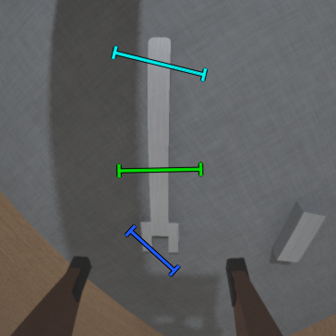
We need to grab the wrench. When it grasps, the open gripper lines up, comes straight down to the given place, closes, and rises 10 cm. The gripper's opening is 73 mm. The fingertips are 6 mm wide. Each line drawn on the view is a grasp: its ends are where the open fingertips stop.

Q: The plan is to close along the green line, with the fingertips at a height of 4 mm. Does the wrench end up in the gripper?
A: Yes
